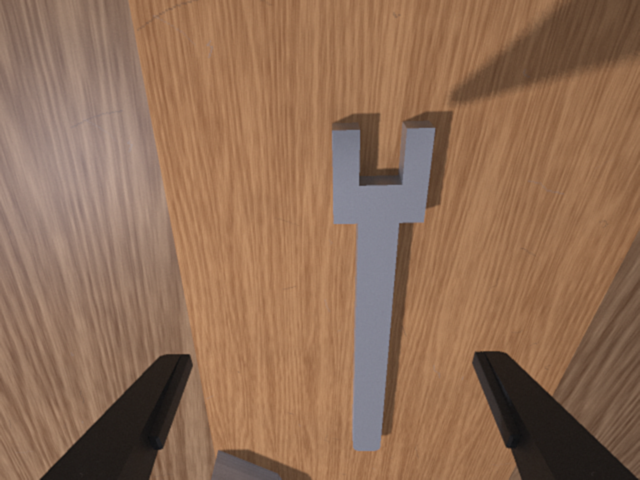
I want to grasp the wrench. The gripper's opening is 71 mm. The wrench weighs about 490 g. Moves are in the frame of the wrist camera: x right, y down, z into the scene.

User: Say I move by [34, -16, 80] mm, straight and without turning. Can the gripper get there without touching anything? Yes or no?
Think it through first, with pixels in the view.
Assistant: Path of the gripper's tip: [331, 357] to [401, 270]
Height above the table: 109 mm to 33 mm
Nothing is in the way.
Answer: Yes

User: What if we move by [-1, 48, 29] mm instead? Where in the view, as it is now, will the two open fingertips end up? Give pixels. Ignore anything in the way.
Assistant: [217, 478] and [434, 478]

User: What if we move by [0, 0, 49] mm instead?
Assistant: [233, 320] and [422, 317]
